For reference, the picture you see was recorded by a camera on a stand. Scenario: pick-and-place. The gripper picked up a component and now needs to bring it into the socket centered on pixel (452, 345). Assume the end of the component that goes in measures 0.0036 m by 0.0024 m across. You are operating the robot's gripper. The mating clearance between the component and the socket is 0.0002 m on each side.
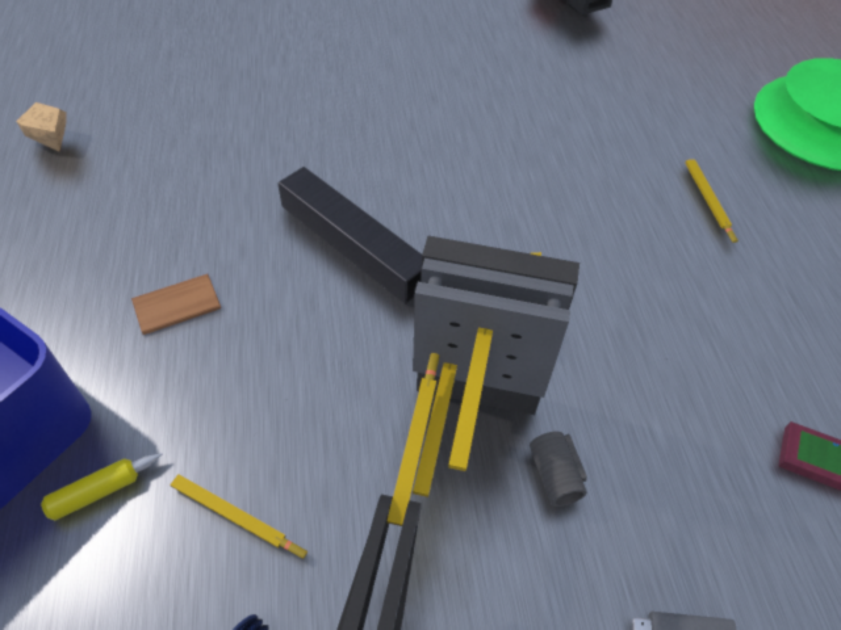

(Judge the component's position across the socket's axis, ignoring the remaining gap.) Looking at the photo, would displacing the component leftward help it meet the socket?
No
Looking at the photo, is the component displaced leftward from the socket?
Yes
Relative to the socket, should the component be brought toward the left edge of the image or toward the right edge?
It should be brought toward the right edge.
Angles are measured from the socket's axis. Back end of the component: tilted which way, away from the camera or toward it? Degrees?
Away from the camera, 4°
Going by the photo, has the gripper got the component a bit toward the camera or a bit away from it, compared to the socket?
A bit away from the camera, 4.9 mm.
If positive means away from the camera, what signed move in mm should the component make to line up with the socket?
-4.9 mm
